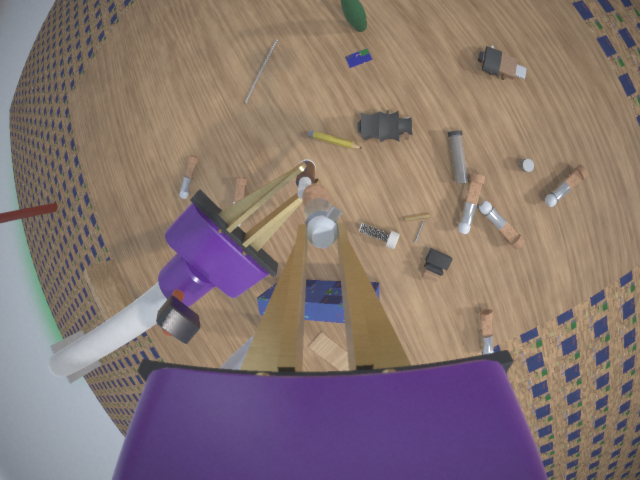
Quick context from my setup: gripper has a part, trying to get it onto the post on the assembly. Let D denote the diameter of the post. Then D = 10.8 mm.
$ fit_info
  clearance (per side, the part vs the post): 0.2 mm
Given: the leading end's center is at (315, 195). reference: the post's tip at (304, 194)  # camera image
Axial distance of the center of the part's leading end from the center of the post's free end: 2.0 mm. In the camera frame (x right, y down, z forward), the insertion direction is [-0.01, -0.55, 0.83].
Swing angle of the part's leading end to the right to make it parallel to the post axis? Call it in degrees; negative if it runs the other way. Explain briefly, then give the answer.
Leading end at (315, 195)
50 mm back along its center line: (319, 215)
If it were straight, that would be at (315, 227)
The difference has a component of 3.3 px to the right
At about 1.52 px/mm, that's 3.3 / 1.52 = 2.2 mm
Its back end leans asin(2.2 / 50) = 3° that way, so its leading end points to the left
=> +3

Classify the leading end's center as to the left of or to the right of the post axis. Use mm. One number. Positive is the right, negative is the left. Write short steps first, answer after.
Leading end at (315, 195), post at (304, 194)
Gap along the axis ≈ 2.0 mm
Pushed straight on, it lands at (315, 194)
Its miss has a component of 11.4 px to the right
Scale that way ≈ 1.22 px/mm
Offset = 11.4 / 1.22 = 9.3 mm
=> +9.3

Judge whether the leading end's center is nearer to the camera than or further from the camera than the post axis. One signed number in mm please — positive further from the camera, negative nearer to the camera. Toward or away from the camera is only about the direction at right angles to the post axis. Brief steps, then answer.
Leading end at (315, 195), post at (304, 194)
Gap along the axis ≈ 2.0 mm
Pushed straight on, it lands at (315, 194)
Its miss has a component of 0.3 px further from the camera
Scale that way ≈ 1.1 px/mm
Offset = 0.3 / 1.1 = 0.3 mm
=> +0.3

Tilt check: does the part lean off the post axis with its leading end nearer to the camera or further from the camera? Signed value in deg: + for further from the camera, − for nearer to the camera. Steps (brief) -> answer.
Leading end at (315, 195)
50 mm back along its center line: (319, 215)
If it were straight, that would be at (315, 227)
The difference has a component of 11.4 px nearer to the camera
At about 1.32 px/mm, that's 11.4 / 1.32 = 8.6 mm
Its back end leans asin(8.6 / 50) = 10° that way, so its leading end points further from the camera
=> +10
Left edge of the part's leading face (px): (302, 195)
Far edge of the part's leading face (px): (314, 208)
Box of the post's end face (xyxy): [298, 188, 309, 199]
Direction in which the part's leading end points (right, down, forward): [-0.06, -0.40, 0.91]
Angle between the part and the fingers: 8 deg
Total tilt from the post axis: 10 deg
